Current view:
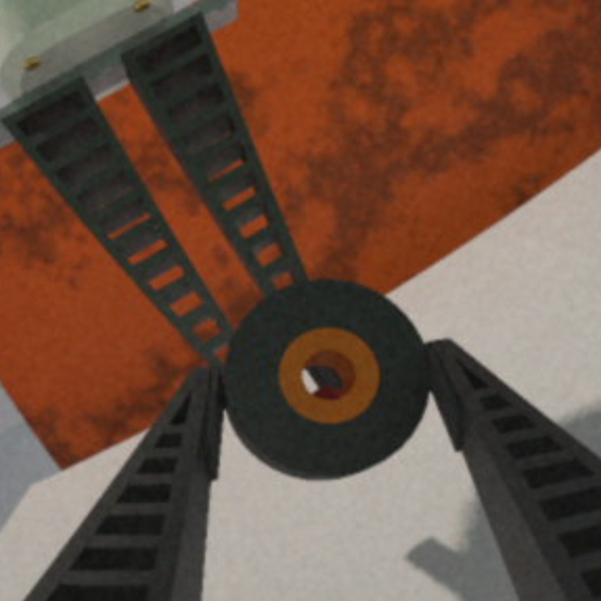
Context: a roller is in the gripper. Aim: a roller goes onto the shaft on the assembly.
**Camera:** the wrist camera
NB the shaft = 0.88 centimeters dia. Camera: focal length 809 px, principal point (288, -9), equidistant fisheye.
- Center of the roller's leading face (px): (319, 388)
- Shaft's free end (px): (327, 405)
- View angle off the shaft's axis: 8°
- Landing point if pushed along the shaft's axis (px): (318, 391)
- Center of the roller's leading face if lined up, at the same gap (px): (327, 402)
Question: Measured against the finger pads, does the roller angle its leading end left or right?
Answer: Left
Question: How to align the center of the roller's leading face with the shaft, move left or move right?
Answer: Right
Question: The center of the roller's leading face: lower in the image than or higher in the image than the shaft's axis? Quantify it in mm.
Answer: Higher, 3.3 mm
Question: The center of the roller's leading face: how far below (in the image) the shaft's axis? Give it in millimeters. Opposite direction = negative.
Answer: -3.3
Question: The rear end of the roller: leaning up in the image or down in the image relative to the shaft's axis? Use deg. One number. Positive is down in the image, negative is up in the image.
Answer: -1
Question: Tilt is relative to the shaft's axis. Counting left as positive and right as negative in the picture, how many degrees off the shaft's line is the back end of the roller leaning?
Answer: -6°
